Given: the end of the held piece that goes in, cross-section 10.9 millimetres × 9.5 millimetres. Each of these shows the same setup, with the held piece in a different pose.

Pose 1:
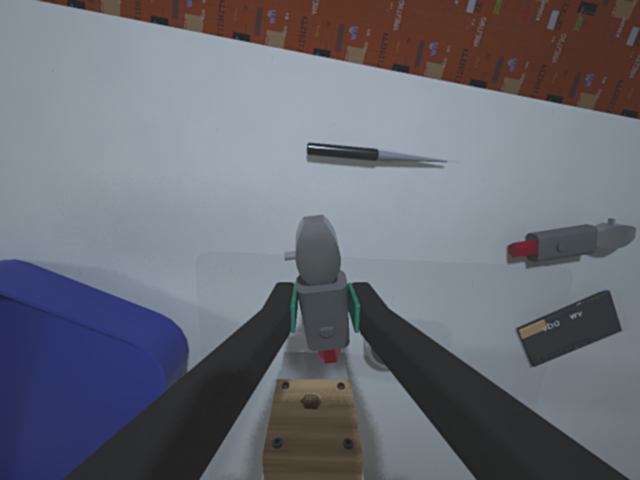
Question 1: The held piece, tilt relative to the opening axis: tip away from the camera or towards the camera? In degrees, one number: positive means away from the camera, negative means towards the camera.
22

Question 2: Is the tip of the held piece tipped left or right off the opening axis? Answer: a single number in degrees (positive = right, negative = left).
5
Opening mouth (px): (311, 400)

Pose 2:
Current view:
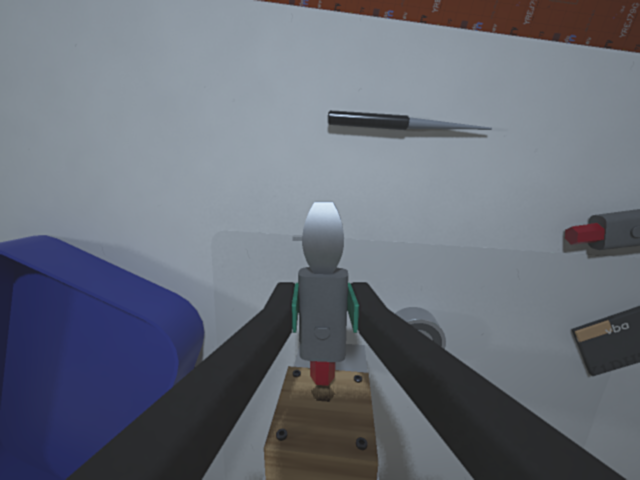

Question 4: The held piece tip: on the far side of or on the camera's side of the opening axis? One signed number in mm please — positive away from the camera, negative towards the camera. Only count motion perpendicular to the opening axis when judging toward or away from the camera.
-3.1

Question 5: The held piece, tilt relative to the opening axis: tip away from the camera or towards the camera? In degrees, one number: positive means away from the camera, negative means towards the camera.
0

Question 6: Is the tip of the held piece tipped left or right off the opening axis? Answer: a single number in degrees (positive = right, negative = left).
0
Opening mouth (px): (323, 392)

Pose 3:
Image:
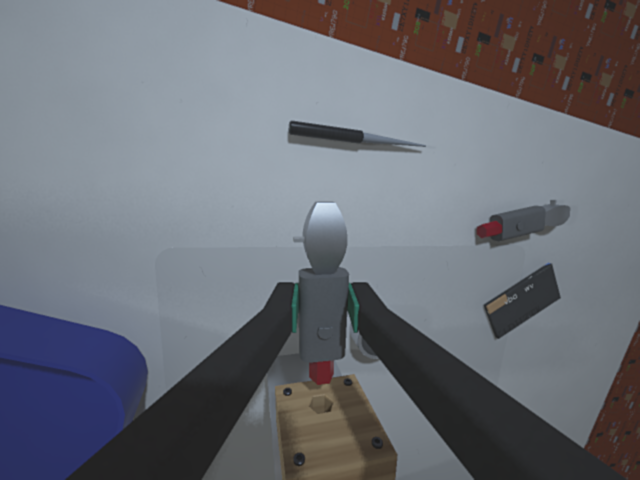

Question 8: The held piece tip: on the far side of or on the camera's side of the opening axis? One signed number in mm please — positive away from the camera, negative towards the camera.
0.0

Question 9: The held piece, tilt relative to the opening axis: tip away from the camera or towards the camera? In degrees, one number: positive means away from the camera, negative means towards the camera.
2

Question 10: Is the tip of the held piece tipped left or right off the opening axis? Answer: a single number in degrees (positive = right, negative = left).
0
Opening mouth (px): (321, 403)

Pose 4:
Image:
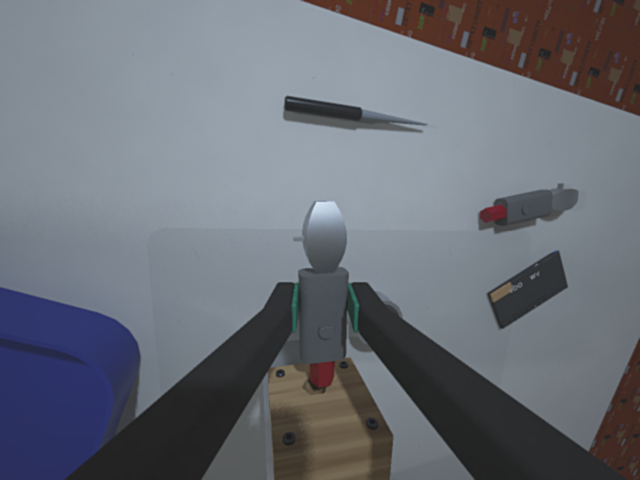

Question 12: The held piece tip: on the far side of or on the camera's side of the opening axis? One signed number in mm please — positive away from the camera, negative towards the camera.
1.1

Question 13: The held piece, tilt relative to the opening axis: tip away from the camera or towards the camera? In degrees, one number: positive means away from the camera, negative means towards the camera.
0

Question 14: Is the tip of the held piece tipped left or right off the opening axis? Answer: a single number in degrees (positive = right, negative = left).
0
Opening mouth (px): (315, 385)
